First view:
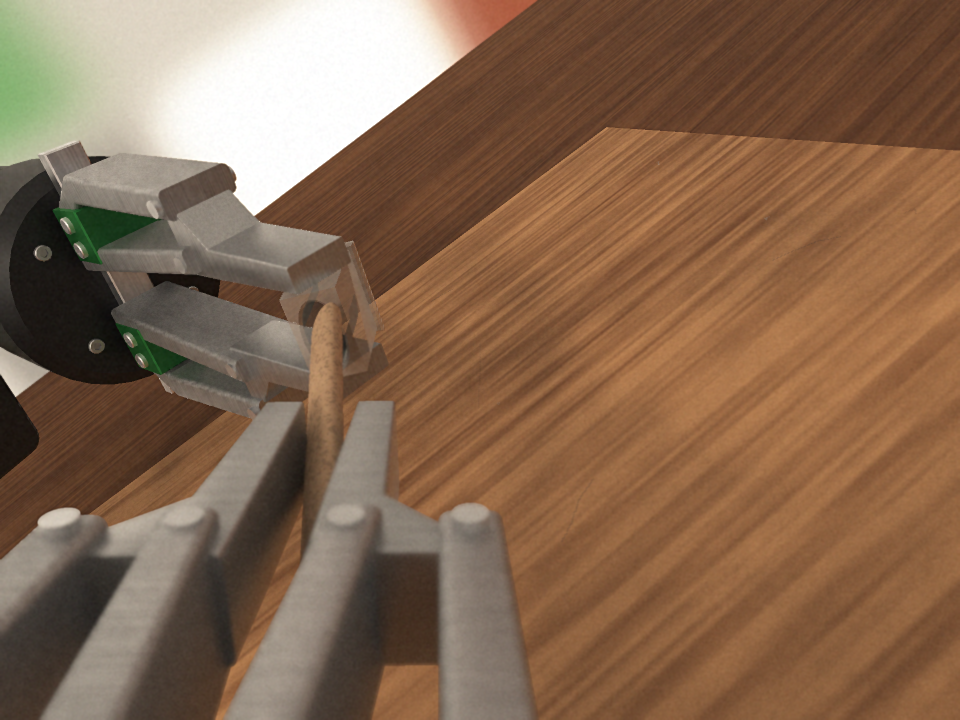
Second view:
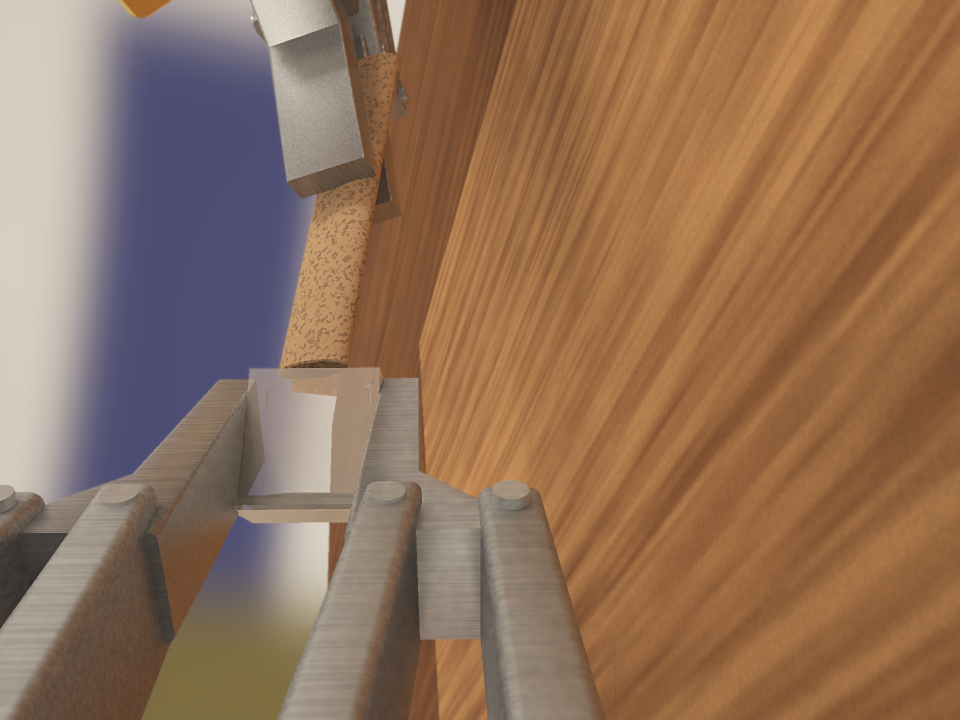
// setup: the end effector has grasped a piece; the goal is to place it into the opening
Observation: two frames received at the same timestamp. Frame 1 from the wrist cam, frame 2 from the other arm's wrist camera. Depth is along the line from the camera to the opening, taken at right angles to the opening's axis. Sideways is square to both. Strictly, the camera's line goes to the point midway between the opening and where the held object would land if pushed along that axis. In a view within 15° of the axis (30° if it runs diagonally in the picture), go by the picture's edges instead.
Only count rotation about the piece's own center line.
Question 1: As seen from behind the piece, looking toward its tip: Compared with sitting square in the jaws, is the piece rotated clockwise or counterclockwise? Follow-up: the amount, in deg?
clockwise, 15°
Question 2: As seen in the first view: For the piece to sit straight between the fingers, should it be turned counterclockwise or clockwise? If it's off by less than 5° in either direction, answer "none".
counterclockwise
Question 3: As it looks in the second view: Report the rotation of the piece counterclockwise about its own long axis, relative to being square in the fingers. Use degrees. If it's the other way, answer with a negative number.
15
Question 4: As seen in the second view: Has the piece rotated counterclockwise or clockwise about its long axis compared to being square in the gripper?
counterclockwise
